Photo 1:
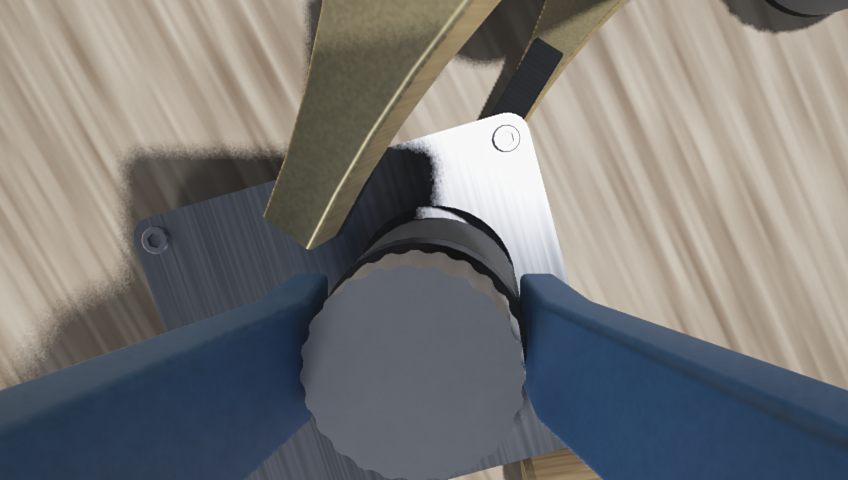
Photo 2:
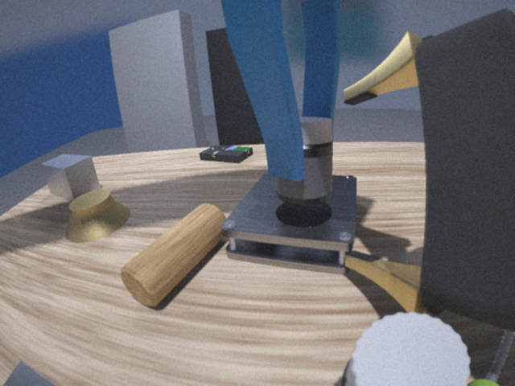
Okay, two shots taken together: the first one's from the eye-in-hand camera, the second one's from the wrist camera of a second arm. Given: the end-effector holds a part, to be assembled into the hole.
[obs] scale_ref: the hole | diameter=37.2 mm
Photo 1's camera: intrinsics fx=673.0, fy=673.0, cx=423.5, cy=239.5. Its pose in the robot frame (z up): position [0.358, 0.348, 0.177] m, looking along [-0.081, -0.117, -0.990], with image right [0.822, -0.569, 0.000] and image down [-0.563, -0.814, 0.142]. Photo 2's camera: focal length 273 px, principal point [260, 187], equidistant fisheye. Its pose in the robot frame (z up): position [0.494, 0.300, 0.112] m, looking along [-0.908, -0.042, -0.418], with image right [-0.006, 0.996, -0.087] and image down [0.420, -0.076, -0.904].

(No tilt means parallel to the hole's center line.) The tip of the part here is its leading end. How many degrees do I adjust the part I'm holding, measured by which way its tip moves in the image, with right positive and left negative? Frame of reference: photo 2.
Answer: 1.6°

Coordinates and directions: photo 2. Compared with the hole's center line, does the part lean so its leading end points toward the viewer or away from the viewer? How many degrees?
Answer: 5.5° toward

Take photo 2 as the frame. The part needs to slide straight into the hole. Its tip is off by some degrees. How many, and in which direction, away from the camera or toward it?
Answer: 5.5 degrees, toward the camera.

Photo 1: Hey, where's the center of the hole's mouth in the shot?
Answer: [435, 285]

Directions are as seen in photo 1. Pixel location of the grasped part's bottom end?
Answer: [436, 296]

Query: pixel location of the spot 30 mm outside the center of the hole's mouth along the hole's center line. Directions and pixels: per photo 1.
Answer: [438, 318]

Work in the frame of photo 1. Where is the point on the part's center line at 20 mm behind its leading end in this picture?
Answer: [428, 322]

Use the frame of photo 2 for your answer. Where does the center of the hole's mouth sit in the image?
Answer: [304, 211]

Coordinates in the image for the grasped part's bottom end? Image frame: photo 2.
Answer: [303, 196]

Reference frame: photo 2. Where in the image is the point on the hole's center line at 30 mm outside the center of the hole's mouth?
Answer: [303, 168]

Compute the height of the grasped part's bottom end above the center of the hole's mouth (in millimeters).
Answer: 11

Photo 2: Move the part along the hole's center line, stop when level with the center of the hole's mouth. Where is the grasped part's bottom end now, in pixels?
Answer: [303, 211]

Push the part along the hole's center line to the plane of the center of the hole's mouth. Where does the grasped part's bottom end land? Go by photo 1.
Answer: [435, 285]

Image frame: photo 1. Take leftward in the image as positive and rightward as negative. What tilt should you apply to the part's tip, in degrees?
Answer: 5.6°

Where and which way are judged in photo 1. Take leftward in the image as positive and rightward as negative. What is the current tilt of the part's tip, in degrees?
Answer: -5.6°
